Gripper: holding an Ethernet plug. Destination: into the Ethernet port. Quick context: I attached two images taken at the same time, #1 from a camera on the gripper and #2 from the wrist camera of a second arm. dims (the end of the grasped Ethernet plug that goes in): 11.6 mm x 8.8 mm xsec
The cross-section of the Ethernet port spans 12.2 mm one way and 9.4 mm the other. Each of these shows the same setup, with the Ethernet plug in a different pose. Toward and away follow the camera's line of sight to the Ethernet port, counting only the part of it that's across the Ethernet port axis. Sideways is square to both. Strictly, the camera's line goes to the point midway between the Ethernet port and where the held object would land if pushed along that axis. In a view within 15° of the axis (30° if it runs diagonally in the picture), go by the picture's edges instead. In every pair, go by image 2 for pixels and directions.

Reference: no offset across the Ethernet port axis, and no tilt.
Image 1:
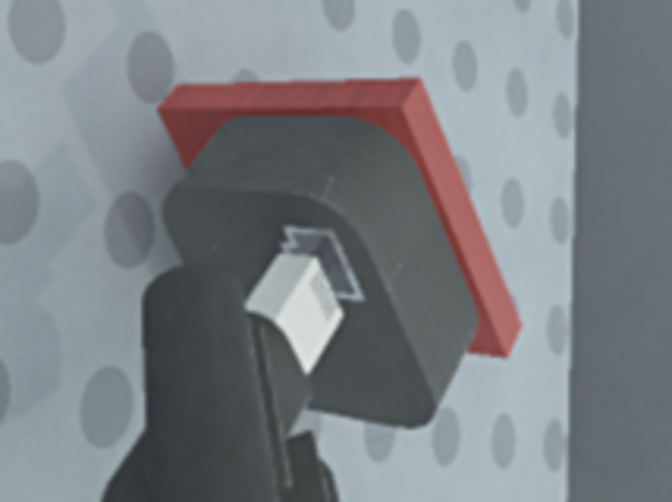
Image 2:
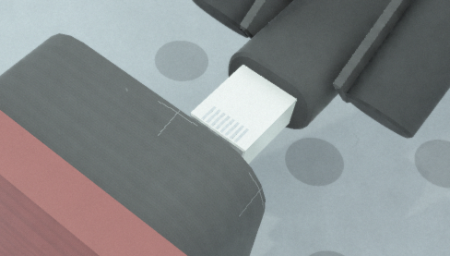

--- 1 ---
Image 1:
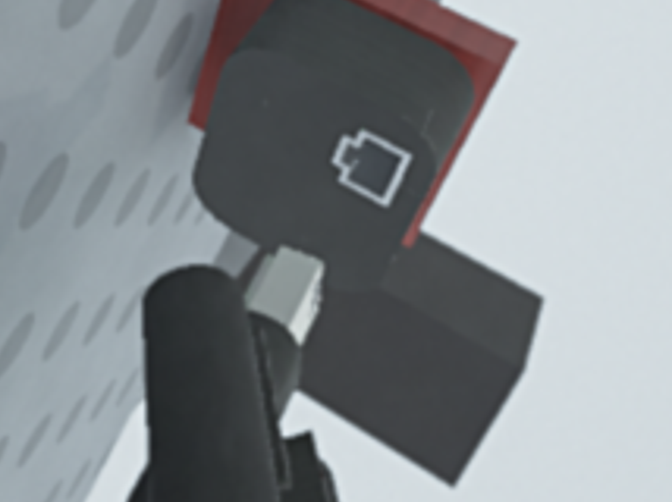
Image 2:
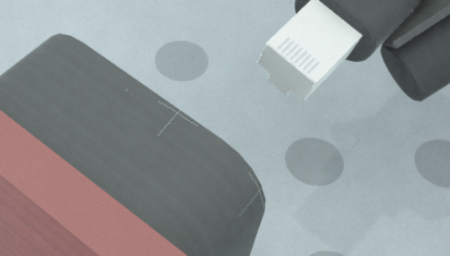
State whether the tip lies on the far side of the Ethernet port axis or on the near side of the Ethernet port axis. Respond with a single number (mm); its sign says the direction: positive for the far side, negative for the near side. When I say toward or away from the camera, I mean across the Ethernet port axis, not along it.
1.7
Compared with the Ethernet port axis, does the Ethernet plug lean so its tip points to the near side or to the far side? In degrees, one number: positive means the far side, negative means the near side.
3
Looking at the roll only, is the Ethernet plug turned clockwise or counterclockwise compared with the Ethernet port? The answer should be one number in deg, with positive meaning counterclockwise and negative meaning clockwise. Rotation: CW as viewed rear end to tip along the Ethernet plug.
11
